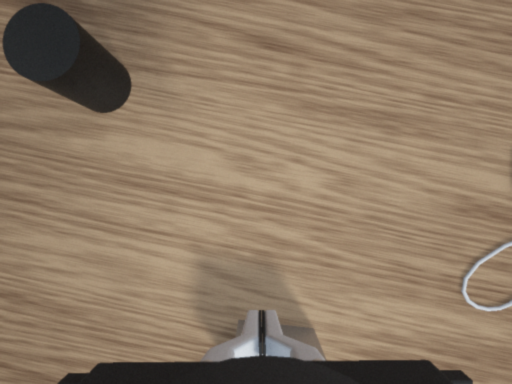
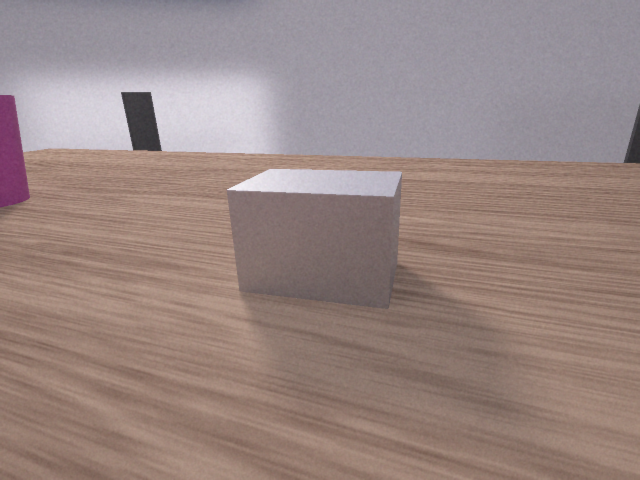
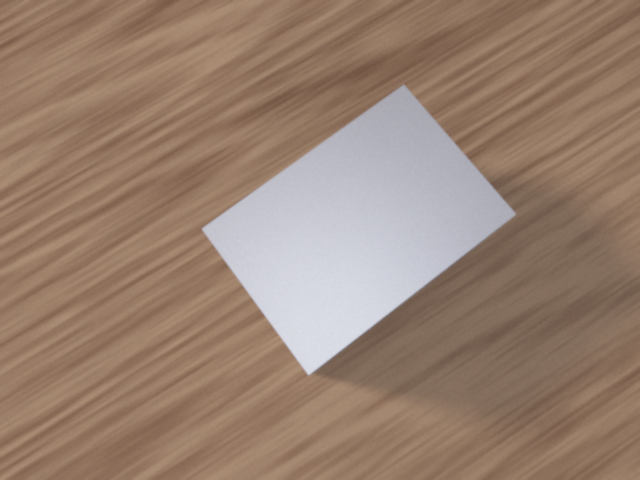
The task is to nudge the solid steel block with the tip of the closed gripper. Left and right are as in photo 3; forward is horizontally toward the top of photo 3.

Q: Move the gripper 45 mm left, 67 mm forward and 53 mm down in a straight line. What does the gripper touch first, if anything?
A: Nothing
